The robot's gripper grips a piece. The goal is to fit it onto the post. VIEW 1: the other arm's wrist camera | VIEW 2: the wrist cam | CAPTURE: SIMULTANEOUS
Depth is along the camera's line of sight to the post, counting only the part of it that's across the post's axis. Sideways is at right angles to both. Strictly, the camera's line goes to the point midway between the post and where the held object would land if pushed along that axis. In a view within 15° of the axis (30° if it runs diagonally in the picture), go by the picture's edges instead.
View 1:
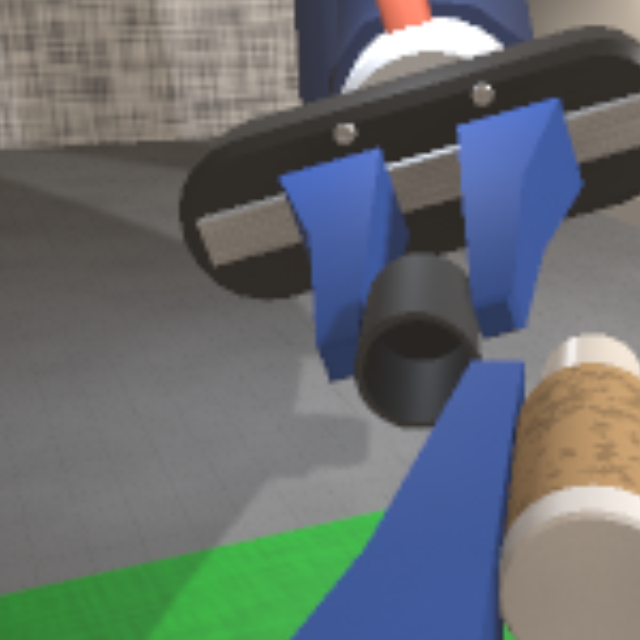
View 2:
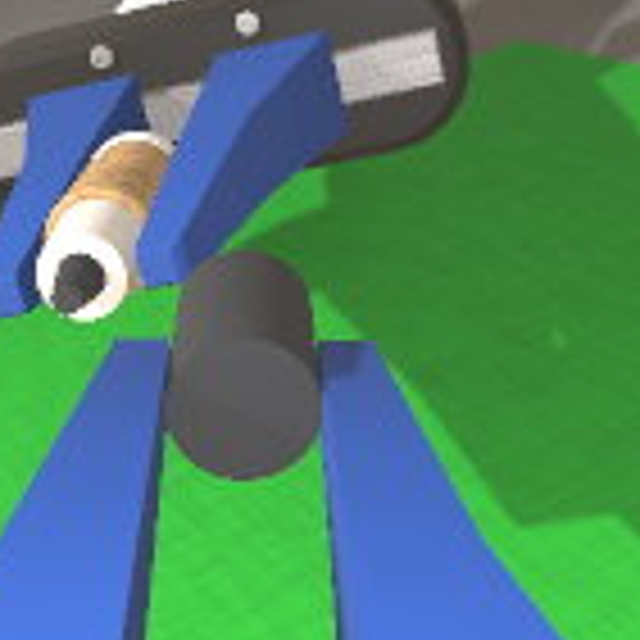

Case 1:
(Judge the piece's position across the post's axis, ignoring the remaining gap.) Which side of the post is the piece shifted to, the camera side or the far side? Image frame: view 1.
The far side, 9.5 mm.

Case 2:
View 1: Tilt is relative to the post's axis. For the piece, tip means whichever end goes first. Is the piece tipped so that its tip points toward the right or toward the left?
Its tip points toward the right.

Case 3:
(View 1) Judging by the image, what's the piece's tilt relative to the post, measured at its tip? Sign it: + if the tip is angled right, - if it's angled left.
5°

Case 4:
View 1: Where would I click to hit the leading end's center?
(418, 372)

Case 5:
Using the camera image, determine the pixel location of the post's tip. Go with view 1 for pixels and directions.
(592, 353)

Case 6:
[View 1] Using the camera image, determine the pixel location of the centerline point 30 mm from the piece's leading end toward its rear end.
(422, 308)

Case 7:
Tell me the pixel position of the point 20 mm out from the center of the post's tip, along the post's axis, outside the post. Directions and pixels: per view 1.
(592, 303)

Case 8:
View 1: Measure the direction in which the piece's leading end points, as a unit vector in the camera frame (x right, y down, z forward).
[0.10, 0.37, -0.92]

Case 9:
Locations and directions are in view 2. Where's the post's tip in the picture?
(66, 300)

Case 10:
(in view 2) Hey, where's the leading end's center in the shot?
(244, 312)

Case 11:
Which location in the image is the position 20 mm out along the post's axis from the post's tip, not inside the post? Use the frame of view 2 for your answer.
(31, 353)

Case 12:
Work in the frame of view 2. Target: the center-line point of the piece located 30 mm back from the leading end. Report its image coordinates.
(243, 408)

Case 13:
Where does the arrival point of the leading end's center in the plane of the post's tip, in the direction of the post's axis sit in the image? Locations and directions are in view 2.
(248, 299)

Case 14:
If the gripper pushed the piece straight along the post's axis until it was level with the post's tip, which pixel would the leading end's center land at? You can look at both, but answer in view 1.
(413, 386)

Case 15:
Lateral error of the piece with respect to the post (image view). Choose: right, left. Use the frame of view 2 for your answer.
Right
